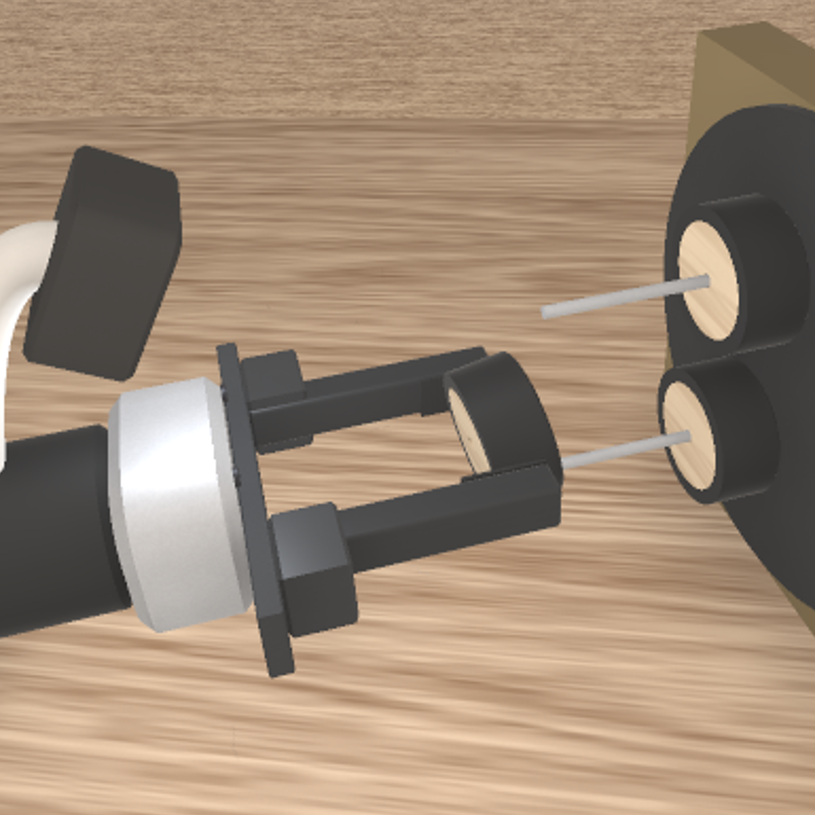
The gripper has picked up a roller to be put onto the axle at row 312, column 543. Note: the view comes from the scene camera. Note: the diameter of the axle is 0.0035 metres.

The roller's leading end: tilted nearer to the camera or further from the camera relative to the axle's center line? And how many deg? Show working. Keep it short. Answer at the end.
If it were straight, the roller would be seen about 75° from end-on
It's seen about 78° from end-on
Its back end leans 78 - 75 = 3° further from the camera, so its leading end points nearer to the camera
=> Nearer, 3°
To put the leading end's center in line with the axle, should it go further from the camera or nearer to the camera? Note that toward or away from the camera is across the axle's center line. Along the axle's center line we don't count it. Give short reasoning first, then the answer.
Leading end at [531, 419], axle at [543, 312]
Gap along the axis ≈ 3.6 mm
Pushed straight on, it lands at [544, 417]
Its miss has a component of 21.4 px further from the camera
Scale that way ≈ 1.06 px/mm
Offset = 21.4 / 1.06 = 20.2 mm
=> Nearer
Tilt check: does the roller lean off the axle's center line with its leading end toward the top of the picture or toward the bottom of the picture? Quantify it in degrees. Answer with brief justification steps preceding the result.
Leading end at [531, 419]
10 mm back along its center line: [498, 433]
If it were straight, that would be at [497, 427]
The difference has a component of 6.1 px toward the bottom of the picture
At about 3.68 px/mm, that's 6.1 / 3.68 = 1.7 mm
Its back end leans asin(1.7 / 10) = 10° that way, so its leading end points toward the top of the picture
=> Up, 10°
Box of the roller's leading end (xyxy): [501, 350, 564, 490]
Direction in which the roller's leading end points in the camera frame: [0.93, -0.35, 0.14]
